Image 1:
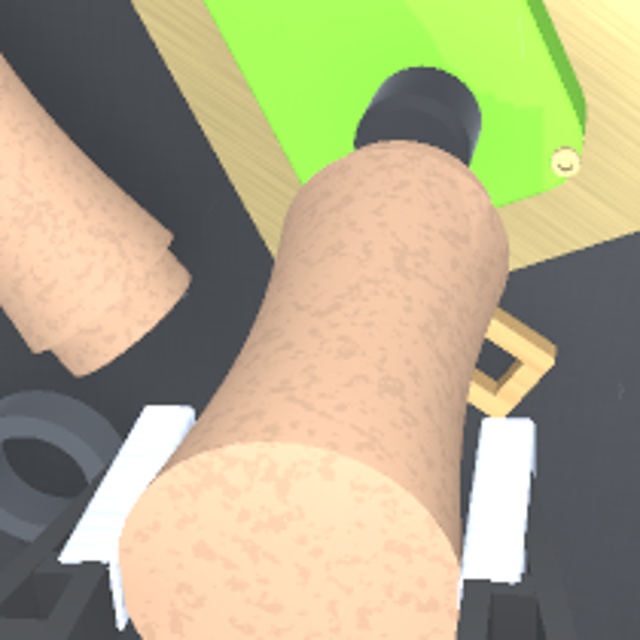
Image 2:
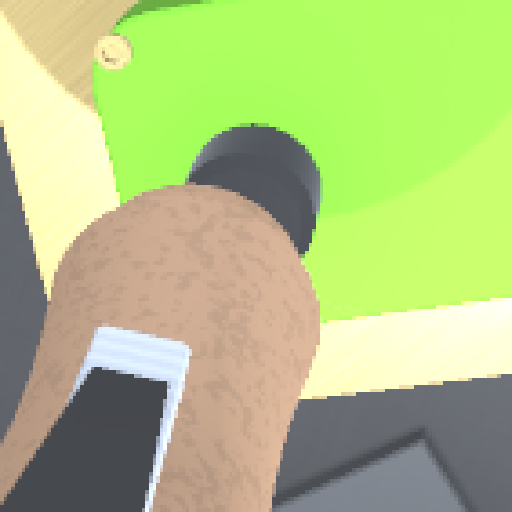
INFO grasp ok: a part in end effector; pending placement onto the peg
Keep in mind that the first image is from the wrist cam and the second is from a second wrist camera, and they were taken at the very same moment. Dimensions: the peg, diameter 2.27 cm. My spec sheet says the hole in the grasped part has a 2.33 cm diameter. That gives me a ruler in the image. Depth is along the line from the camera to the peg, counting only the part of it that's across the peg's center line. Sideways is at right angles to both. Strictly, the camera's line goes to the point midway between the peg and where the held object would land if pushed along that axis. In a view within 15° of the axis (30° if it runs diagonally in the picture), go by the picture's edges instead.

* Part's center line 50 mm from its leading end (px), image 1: (349, 398)
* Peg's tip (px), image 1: (410, 153)
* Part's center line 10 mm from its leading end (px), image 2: (184, 318)
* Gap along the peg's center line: 20 mm
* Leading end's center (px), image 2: (194, 284)
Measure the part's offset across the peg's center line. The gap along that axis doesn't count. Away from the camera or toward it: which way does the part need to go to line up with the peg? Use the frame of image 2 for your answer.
toward
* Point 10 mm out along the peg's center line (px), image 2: (235, 249)
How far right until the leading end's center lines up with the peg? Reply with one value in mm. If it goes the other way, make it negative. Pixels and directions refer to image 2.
4
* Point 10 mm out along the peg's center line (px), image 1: (399, 177)
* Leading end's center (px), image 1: (404, 225)
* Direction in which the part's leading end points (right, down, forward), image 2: [0.07, -0.35, 0.93]
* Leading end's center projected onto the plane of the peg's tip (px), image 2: (214, 232)
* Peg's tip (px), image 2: (243, 224)
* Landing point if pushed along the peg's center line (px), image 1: (424, 174)
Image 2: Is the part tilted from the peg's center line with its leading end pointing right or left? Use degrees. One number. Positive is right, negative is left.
-2
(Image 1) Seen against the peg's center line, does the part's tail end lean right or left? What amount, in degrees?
Right, 2°
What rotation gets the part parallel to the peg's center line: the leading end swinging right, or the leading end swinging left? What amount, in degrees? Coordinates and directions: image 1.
Right, 2°
